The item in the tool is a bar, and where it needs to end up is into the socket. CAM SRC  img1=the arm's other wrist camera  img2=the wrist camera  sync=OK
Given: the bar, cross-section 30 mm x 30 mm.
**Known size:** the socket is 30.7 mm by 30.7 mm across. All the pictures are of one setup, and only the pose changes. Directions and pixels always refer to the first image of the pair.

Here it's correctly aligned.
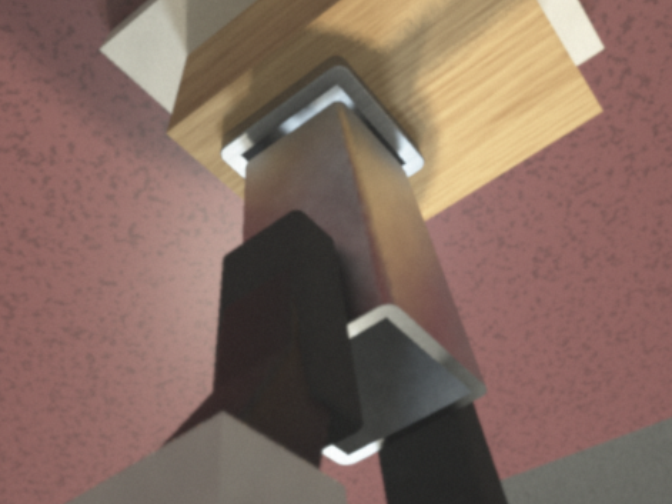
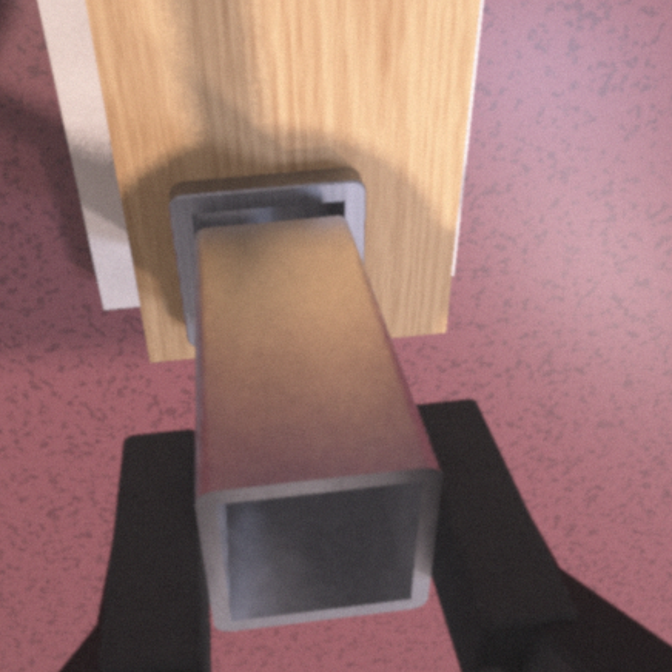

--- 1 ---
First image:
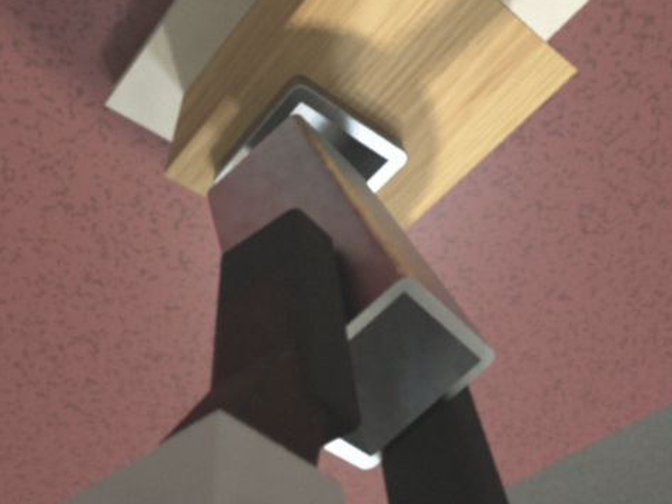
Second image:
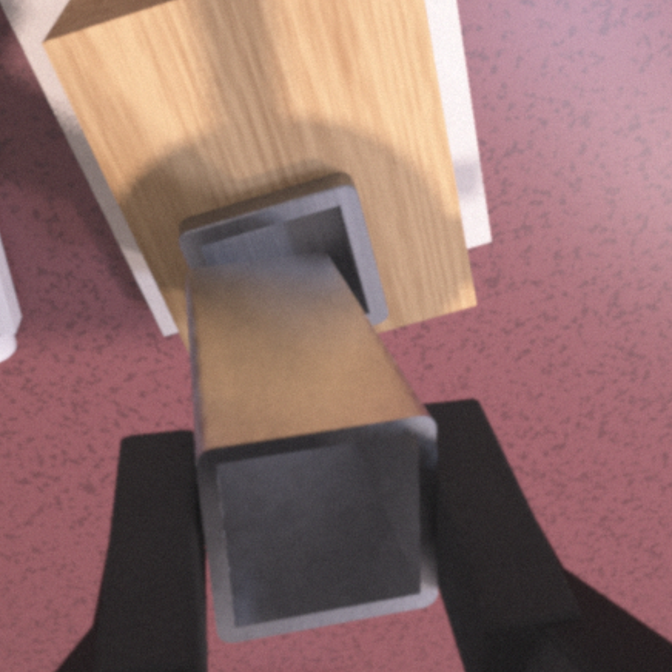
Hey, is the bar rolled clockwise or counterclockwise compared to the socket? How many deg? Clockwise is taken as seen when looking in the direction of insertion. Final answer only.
13° clockwise
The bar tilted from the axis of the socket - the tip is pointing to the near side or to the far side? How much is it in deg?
5° to the far side
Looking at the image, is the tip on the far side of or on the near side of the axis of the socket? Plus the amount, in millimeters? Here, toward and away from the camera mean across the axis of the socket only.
4.2 mm to the near side
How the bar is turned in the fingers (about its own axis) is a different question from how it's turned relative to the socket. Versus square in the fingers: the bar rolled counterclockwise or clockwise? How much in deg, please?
0°

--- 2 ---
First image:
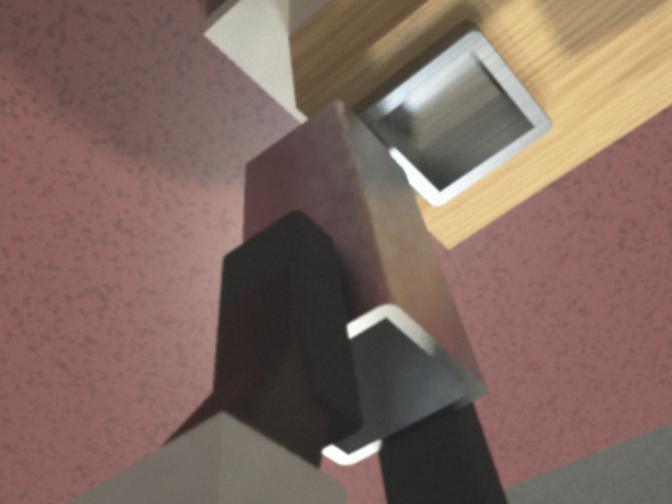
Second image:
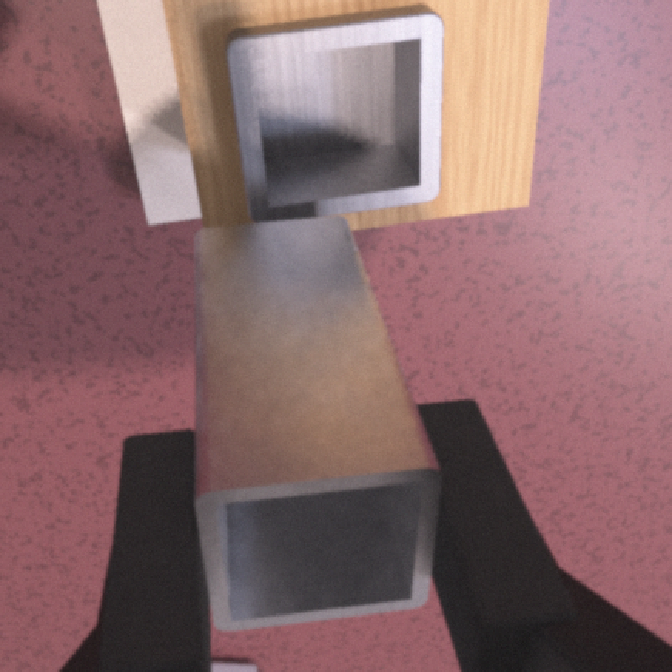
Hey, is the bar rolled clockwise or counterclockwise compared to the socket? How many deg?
3° clockwise
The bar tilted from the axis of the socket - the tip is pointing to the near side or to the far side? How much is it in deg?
0°
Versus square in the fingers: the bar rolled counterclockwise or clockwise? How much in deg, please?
0°

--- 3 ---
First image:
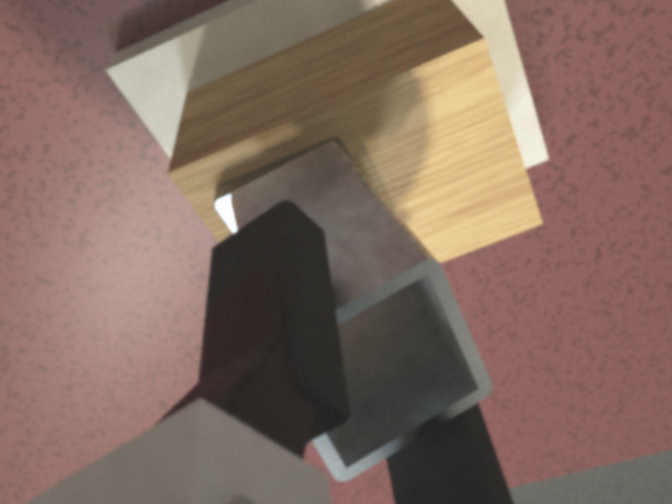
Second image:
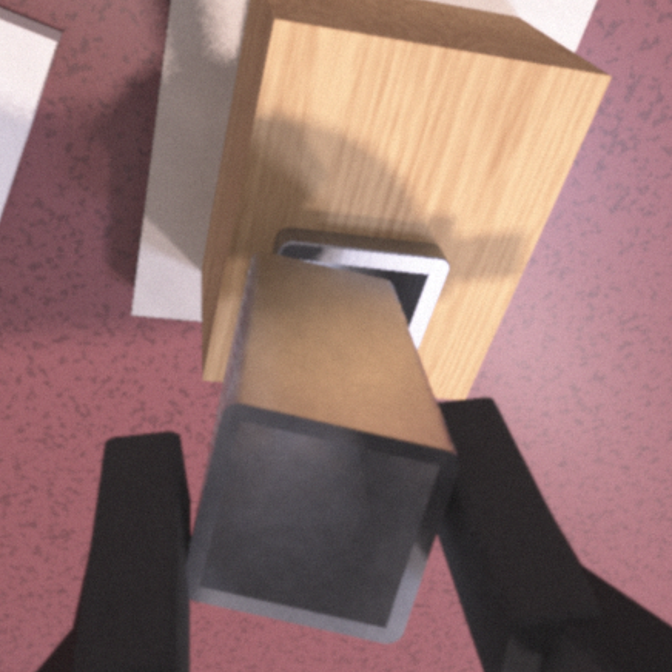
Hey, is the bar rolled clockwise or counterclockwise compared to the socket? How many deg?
2° clockwise
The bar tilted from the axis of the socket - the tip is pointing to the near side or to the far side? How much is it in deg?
15° to the far side
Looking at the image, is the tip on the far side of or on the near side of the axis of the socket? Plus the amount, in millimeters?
13.4 mm to the near side
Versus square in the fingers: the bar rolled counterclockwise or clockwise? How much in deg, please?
17° clockwise

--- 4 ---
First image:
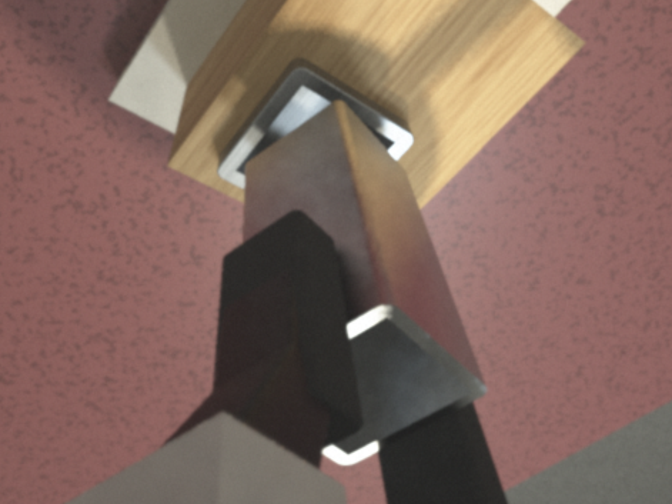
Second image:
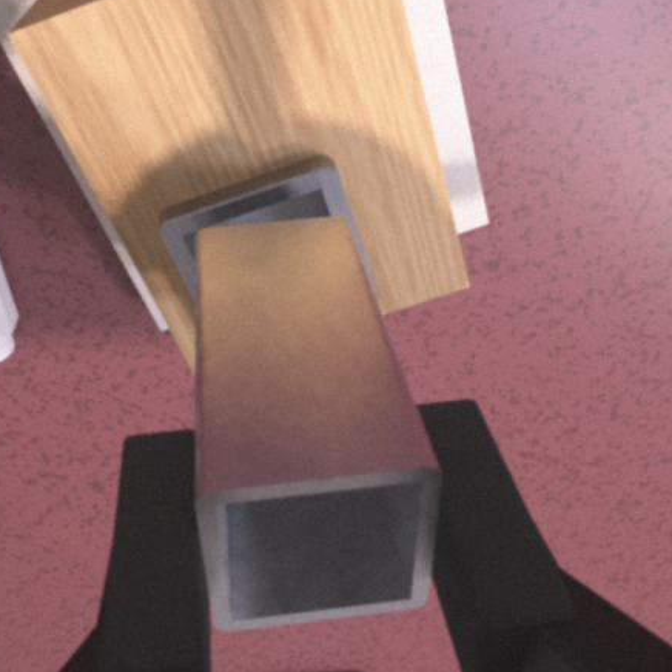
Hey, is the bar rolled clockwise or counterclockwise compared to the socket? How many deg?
16° clockwise
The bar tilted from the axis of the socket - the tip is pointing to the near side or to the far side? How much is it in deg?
0°
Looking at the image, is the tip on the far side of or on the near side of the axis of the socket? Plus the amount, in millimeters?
2.1 mm to the near side
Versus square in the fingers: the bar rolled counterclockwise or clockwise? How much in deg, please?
0°

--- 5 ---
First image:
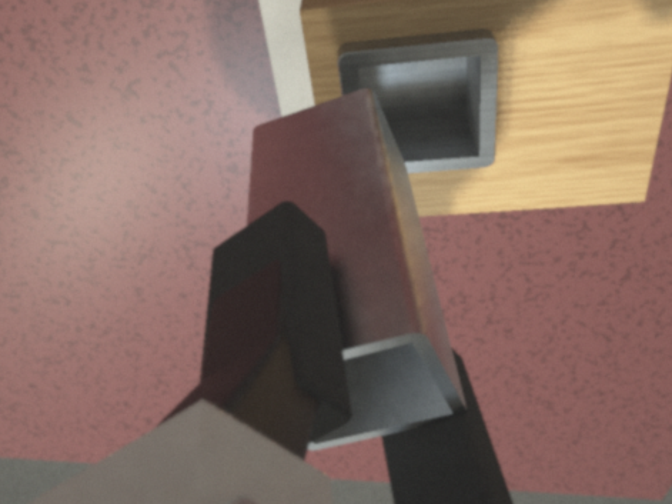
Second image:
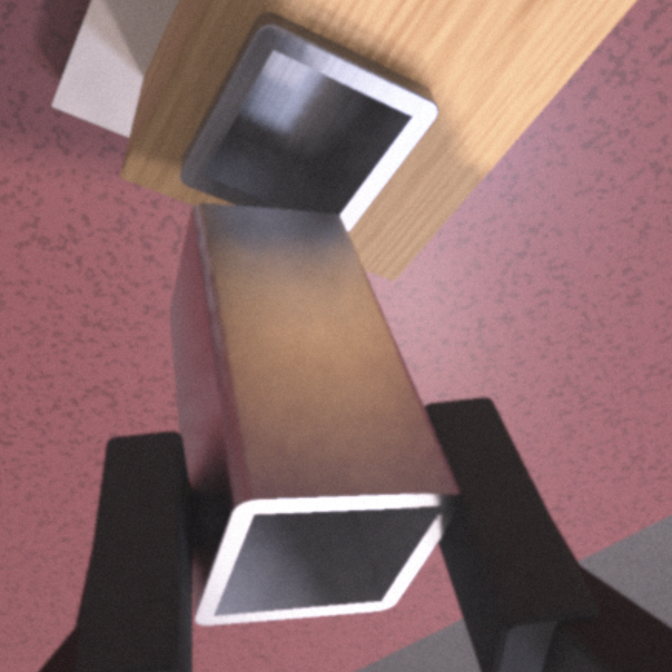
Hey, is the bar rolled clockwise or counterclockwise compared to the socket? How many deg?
14° counterclockwise
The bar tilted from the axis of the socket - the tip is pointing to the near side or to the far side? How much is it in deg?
7° to the near side
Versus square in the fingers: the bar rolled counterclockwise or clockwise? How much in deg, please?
16° clockwise
